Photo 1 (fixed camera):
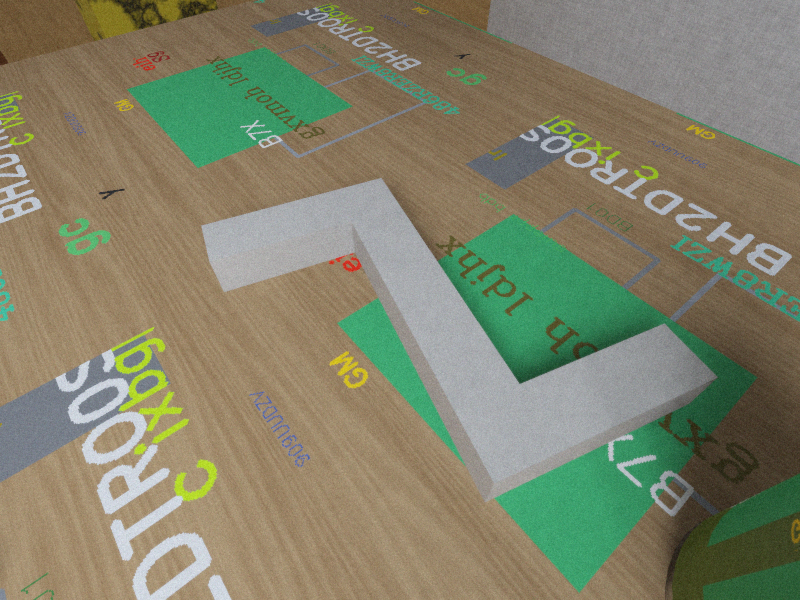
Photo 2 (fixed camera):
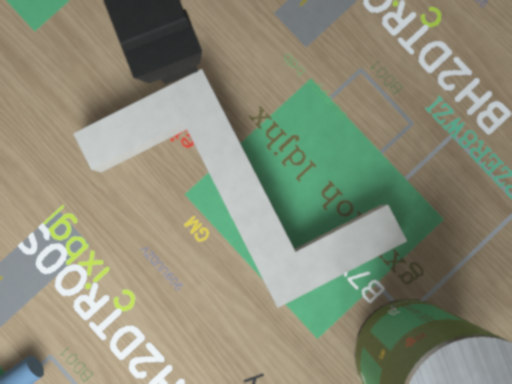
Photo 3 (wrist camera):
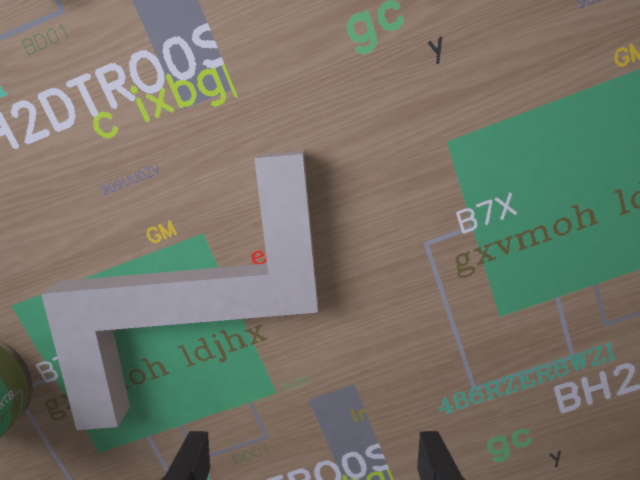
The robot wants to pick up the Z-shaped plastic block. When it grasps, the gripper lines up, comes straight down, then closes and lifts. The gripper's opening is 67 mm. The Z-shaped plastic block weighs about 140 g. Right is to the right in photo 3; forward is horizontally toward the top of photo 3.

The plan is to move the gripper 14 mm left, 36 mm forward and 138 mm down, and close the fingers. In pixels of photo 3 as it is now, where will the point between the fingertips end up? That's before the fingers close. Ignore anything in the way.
[290, 233]

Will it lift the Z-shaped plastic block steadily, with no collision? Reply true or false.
true
